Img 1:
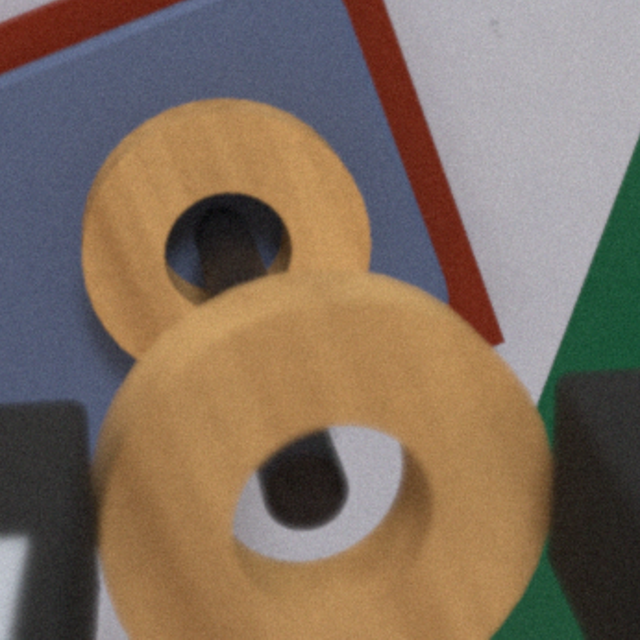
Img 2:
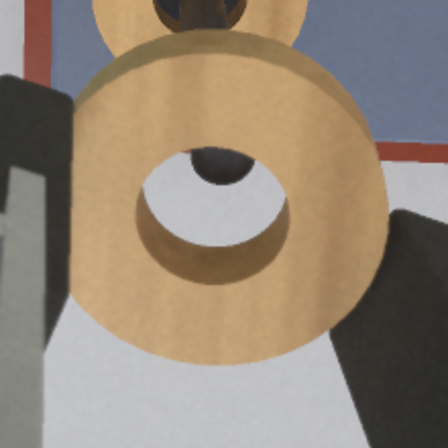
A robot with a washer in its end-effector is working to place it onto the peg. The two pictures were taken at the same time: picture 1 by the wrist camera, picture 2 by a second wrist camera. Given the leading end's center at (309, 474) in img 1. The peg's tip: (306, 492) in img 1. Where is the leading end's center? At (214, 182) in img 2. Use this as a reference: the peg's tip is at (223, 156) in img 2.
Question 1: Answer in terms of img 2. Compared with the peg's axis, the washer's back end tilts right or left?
left
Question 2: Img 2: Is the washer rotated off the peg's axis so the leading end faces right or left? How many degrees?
right, 5°
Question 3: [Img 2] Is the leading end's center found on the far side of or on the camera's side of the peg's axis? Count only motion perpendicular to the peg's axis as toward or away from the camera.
far side
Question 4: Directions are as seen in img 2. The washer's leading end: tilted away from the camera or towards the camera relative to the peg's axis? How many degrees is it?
away, 1°
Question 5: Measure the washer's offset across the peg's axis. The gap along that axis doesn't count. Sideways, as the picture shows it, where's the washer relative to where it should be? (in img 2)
Too far left
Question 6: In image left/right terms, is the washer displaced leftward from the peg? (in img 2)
Yes
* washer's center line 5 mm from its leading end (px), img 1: (327, 508)
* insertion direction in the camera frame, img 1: [-0.14, -0.30, 0.94]
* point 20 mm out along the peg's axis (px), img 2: (239, 273)
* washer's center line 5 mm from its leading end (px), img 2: (212, 208)
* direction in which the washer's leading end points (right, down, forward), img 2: [0.07, -0.31, 0.95]
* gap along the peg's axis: 1.4 mm
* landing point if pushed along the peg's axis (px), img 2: (213, 175)
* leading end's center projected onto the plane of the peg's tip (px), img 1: (306, 465)
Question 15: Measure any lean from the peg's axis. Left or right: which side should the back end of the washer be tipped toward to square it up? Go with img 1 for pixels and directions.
Left
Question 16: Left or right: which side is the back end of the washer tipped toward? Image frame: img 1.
Right
